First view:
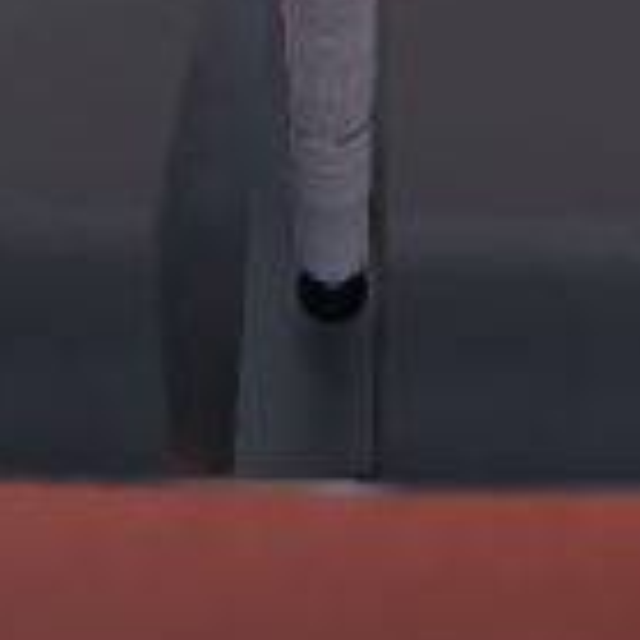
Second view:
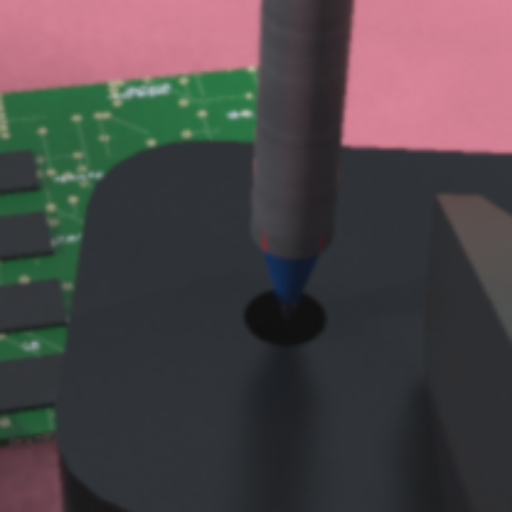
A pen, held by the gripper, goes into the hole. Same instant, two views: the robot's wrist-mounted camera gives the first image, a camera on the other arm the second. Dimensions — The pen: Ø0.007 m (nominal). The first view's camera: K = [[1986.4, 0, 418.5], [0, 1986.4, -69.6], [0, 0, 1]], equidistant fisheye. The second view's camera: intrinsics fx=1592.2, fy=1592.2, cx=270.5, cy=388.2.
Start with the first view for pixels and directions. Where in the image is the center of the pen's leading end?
(332, 288)
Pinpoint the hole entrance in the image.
(332, 290)
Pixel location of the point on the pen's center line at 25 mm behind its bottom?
(331, 181)
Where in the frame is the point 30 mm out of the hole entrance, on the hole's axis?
(330, 159)
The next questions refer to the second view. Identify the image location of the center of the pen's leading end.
(287, 316)
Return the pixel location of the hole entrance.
(285, 317)
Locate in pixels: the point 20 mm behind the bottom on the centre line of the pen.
(298, 137)
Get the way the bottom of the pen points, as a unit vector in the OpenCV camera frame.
[-0.04, 0.69, 0.73]
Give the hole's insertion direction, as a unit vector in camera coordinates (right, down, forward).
[-0.04, 0.69, 0.72]
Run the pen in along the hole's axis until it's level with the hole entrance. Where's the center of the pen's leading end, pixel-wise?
(287, 317)
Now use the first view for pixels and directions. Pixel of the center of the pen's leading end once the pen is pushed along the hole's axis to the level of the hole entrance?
(332, 288)
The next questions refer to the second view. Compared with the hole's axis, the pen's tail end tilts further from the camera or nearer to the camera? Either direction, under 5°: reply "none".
none
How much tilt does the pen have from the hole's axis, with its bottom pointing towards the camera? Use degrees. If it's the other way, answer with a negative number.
0
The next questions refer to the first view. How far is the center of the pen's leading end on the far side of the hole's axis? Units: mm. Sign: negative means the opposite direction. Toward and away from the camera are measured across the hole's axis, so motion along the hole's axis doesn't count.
0.2
